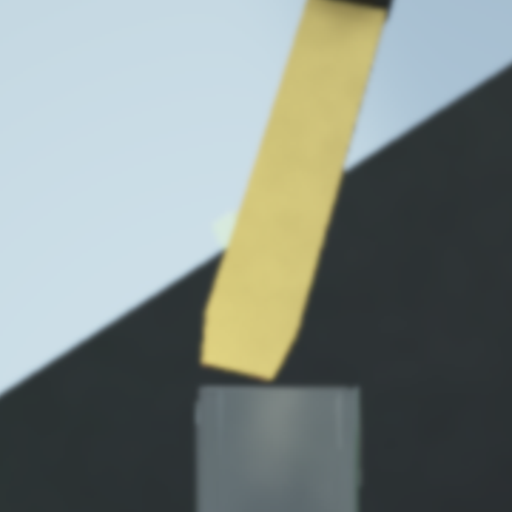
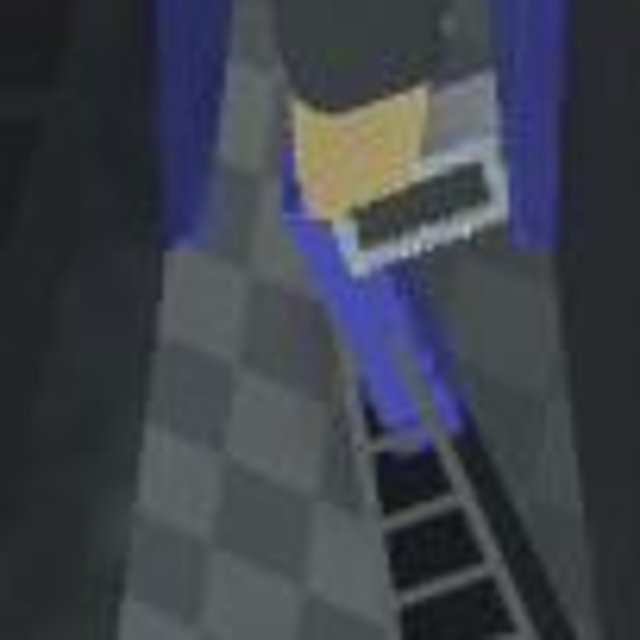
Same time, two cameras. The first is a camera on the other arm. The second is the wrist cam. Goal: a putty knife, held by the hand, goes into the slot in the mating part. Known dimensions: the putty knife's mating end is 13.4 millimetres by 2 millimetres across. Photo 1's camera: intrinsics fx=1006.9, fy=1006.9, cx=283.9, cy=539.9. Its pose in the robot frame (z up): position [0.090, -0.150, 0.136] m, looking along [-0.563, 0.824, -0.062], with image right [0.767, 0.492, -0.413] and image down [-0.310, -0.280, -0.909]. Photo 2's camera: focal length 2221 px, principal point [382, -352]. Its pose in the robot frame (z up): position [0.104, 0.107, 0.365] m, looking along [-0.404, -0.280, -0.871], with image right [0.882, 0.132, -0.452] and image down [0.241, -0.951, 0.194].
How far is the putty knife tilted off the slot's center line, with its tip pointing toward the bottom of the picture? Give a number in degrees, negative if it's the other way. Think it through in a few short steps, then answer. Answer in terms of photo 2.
Tip at [359, 201]
50 mm back along its center line: [360, 103]
If it were straight, that would be at [307, 327]
The difference has a component of 213.3 px toward the top of the picture
At about 10.4 px/mm, that's 213.3 / 10.4 = 20.5 mm
Its tail end leans asin(20.5 / 50) = 24° that way, so its tip points toward the bottom of the picture
Final answer: 24
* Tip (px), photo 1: [237, 372]
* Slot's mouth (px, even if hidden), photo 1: [279, 391]
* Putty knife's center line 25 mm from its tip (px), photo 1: [279, 230]
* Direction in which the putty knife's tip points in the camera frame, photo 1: [-0.24, 0.91, -0.34]
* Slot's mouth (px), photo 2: [420, 205]
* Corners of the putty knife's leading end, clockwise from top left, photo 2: [317, 211], [399, 182], [402, 190], [319, 219]
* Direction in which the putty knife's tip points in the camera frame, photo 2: [-0.01, 0.42, 0.91]
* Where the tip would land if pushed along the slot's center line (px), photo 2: [362, 194]
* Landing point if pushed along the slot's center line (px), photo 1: [237, 394]
